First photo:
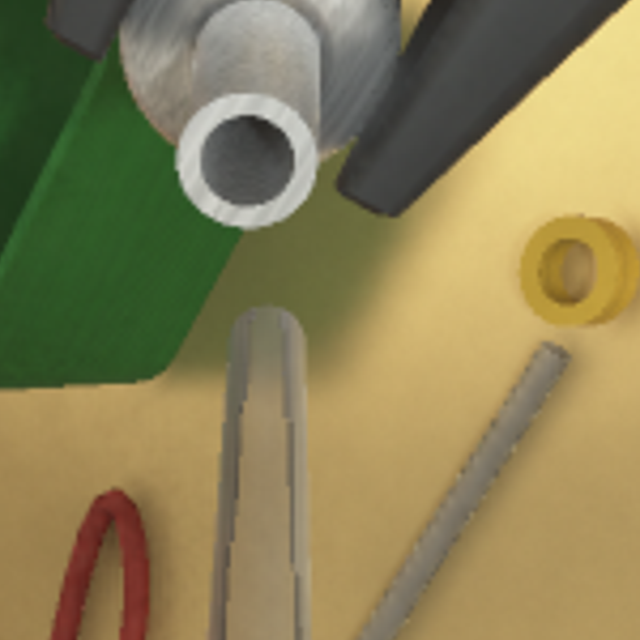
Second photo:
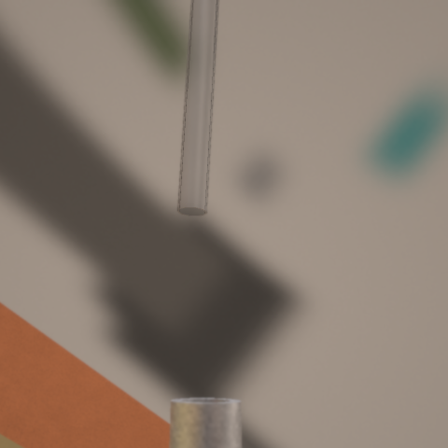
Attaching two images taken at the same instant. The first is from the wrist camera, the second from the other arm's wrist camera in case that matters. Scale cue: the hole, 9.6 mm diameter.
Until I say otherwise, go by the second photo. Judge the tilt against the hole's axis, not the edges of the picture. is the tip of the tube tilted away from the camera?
yes

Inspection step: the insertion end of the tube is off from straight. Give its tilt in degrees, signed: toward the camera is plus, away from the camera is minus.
-8°

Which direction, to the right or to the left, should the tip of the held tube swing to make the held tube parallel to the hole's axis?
right

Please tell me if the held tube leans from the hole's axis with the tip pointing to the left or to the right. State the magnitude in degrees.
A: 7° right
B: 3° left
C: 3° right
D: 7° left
B
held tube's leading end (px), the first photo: (266, 342)
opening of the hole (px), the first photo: (247, 161)
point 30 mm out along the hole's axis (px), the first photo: (235, 279)
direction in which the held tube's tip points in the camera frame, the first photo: [0.04, -0.43, 0.90]
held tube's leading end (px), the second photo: (192, 211)
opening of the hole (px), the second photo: (206, 400)
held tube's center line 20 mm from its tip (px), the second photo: (197, 126)
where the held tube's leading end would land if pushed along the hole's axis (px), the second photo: (188, 400)
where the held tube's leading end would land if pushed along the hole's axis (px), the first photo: (278, 173)

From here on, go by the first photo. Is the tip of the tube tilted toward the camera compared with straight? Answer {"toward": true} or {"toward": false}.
{"toward": false}

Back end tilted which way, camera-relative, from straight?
Toward the camera.
